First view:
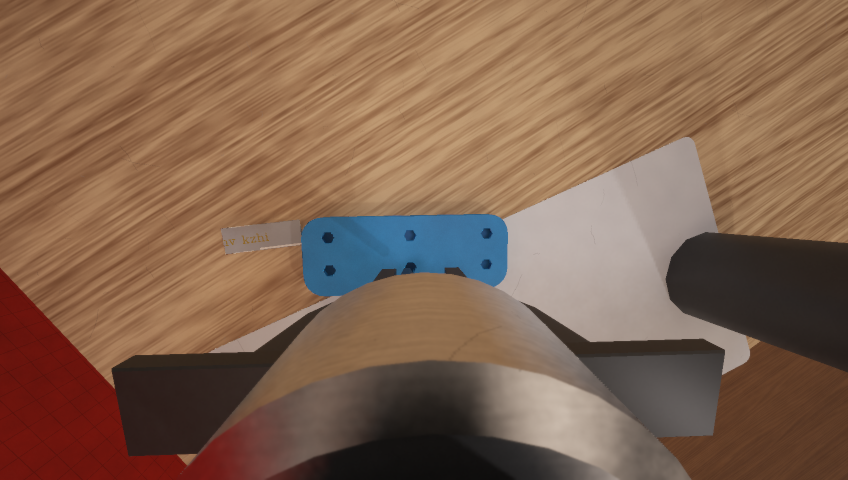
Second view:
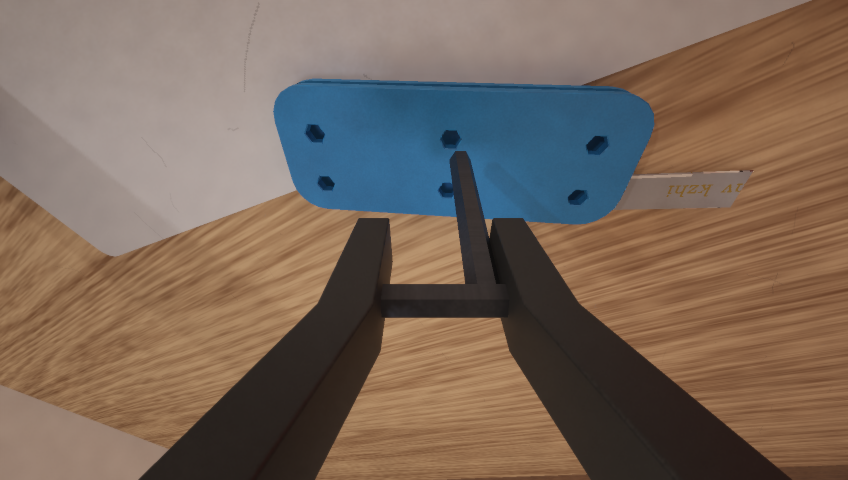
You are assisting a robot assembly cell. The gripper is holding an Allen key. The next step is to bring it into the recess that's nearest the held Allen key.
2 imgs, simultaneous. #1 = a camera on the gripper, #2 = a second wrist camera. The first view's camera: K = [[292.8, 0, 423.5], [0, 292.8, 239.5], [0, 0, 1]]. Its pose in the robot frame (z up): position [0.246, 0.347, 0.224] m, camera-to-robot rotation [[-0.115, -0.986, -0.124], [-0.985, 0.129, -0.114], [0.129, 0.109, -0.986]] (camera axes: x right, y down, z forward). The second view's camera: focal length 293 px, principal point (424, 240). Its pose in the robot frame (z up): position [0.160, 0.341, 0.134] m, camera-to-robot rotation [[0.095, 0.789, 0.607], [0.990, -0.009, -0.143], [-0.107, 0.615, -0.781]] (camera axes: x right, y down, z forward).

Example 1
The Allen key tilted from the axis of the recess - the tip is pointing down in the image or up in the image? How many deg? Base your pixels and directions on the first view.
4.9° down
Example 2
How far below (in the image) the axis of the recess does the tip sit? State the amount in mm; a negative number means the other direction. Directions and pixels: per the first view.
-0.2
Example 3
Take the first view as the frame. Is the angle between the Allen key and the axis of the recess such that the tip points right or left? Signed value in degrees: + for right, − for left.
6.2
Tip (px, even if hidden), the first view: (407, 272)
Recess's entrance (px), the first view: (410, 267)
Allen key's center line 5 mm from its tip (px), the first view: (406, 273)
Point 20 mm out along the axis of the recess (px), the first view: (413, 273)
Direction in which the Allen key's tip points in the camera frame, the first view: [-0.02, -0.02, 1.00]
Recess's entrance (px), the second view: (450, 139)
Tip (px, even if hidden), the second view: (459, 159)
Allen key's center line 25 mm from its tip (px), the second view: (467, 200)
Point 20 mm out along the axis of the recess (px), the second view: (448, 159)
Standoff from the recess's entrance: 18.6 mm
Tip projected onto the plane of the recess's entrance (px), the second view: (460, 141)
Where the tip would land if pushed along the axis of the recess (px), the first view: (405, 267)
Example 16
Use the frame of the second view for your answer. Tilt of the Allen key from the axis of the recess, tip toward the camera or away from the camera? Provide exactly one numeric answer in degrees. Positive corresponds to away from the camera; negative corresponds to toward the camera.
-5.1
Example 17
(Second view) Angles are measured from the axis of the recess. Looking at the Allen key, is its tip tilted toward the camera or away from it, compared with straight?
toward
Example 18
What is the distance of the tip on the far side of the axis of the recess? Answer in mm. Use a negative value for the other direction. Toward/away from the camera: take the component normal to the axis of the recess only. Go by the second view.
0.3
